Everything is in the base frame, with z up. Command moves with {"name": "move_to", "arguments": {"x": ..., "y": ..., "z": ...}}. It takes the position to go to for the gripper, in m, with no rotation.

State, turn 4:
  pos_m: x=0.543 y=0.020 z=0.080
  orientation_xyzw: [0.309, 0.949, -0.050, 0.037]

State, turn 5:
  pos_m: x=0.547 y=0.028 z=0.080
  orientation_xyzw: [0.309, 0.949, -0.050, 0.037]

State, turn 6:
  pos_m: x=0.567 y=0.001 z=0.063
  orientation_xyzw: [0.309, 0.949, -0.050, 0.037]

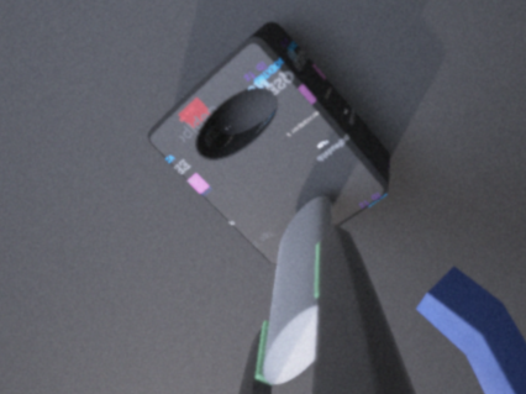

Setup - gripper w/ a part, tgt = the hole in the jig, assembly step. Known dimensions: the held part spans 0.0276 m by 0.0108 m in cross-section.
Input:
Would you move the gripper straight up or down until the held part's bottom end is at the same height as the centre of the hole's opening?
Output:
{"name": "move_to", "arguments": {"x": 0.567, "y": 0.001, "z": 0.057}}

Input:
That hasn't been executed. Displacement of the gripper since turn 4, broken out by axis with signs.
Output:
x=0.024 y=-0.019 z=-0.017
